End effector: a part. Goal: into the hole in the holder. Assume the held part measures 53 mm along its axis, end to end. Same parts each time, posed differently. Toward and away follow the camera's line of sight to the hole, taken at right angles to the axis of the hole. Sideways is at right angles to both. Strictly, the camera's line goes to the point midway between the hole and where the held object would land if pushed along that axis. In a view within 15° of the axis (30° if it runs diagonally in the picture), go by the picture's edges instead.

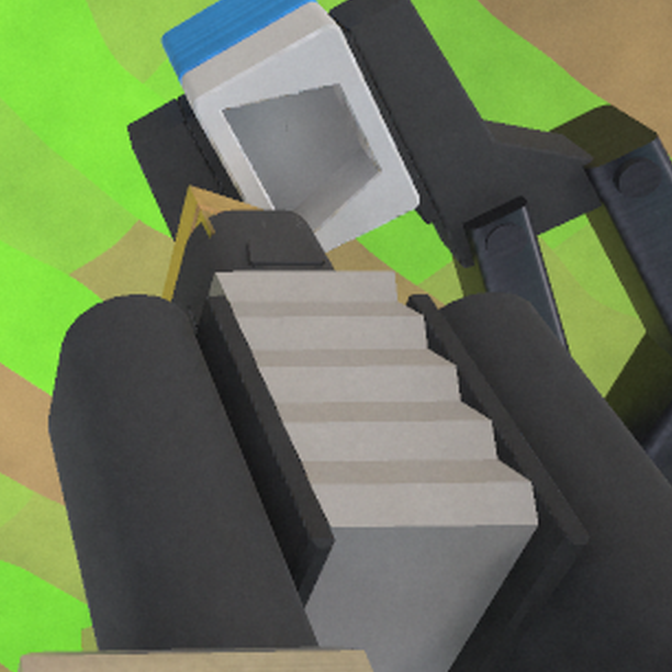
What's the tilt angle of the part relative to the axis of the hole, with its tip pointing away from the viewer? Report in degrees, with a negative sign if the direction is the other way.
-9
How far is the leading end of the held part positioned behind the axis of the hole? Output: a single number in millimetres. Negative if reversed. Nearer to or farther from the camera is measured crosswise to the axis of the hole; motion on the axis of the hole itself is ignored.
5
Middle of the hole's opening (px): (309, 156)
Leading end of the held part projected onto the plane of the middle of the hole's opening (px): (214, 247)

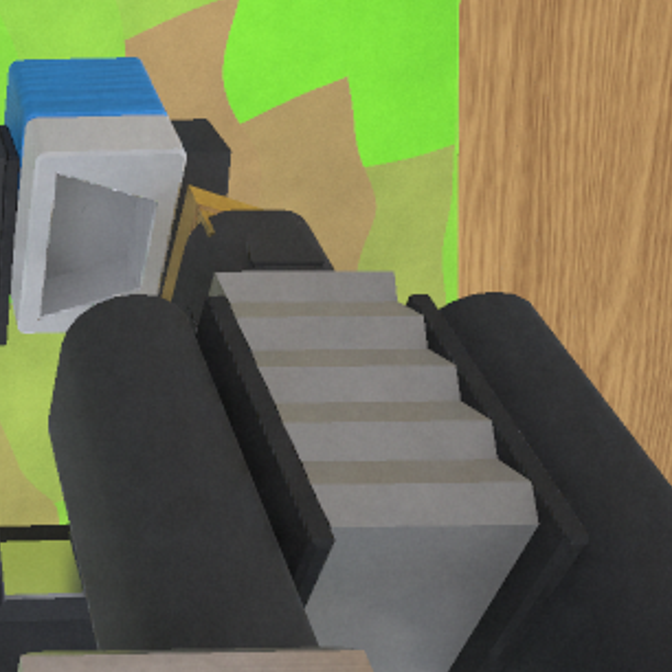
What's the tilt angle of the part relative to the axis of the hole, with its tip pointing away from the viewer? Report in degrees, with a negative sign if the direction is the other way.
0
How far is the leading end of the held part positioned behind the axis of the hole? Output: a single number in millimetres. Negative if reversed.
7
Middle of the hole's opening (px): (98, 248)
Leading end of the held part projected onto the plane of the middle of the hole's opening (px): (216, 253)

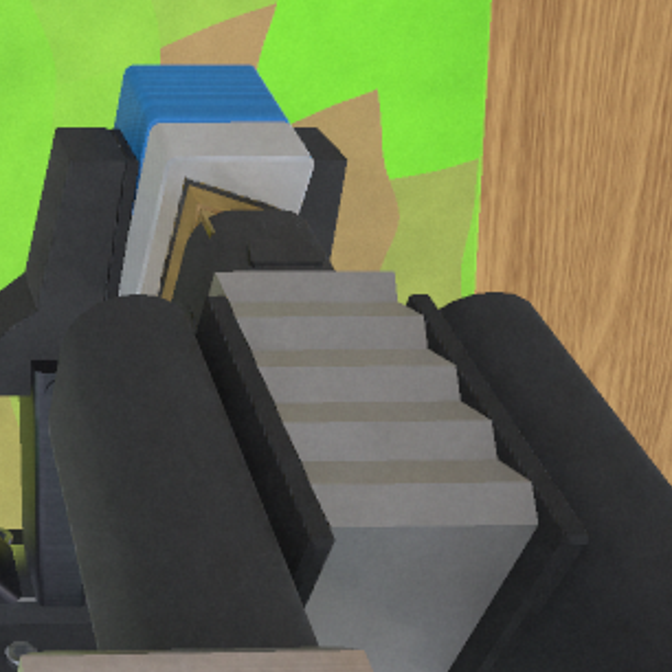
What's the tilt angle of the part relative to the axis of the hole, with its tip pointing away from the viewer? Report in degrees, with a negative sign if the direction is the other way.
0
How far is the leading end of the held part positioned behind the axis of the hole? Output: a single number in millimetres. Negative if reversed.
0
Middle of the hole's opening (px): (217, 253)
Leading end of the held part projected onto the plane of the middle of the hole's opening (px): (217, 253)

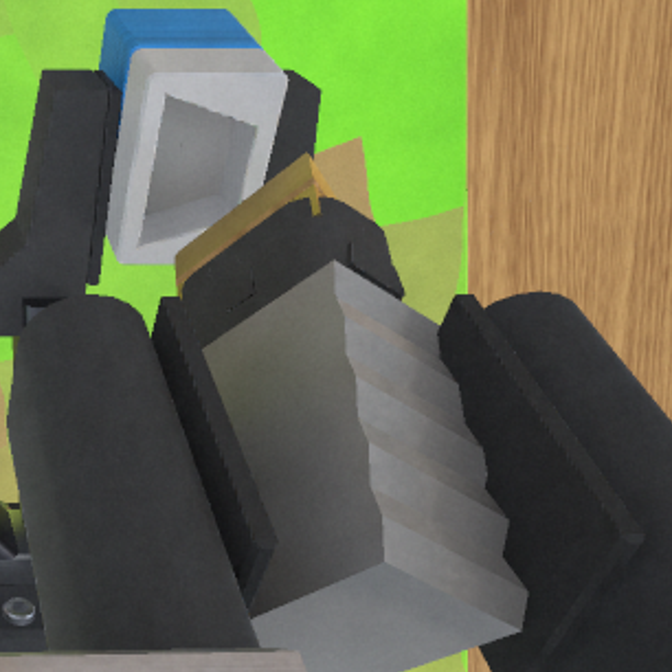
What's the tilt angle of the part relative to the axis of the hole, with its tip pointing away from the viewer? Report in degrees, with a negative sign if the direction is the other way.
-7
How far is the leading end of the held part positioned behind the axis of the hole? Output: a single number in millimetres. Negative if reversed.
5
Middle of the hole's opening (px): (199, 174)
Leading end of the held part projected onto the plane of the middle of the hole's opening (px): (244, 182)

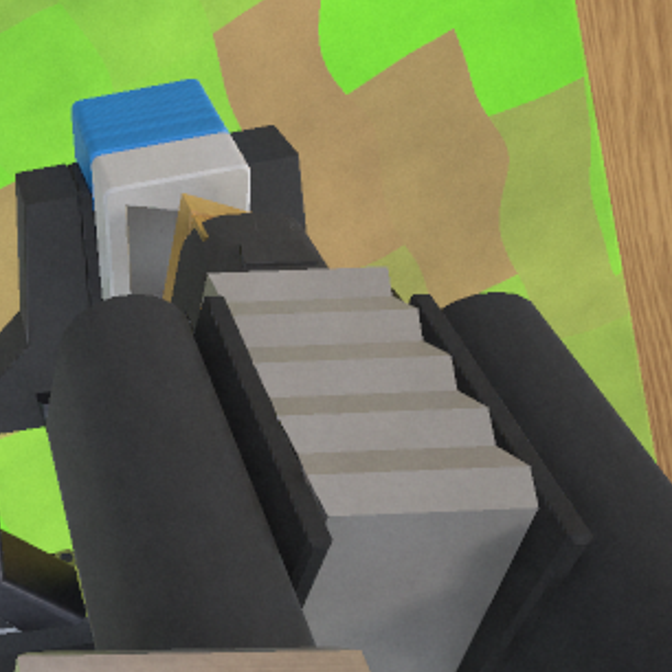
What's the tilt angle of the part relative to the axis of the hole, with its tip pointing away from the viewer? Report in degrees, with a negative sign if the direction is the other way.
0
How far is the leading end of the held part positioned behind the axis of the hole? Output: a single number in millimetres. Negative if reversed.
-1
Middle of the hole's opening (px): (179, 268)
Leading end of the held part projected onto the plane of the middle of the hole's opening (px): (208, 249)

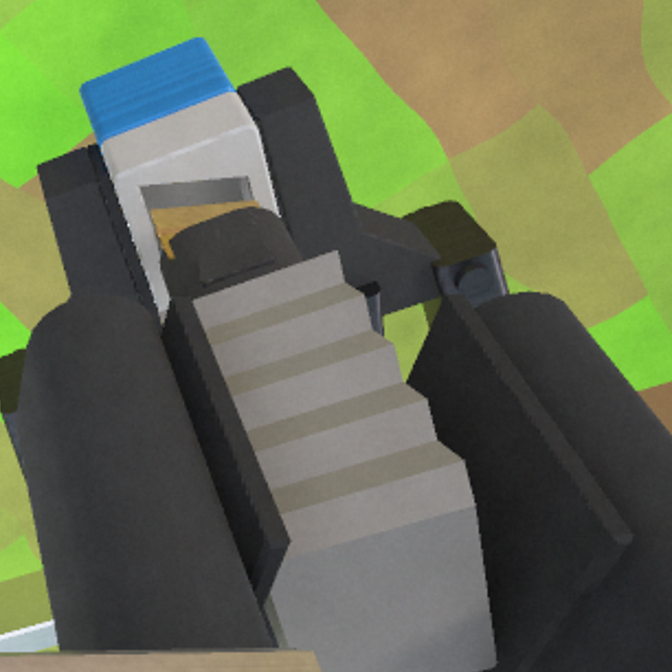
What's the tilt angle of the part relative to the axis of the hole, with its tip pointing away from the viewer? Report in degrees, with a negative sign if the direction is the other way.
0
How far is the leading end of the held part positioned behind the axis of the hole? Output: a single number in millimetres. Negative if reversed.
0
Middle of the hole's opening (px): (208, 235)
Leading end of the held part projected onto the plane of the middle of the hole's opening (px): (208, 235)
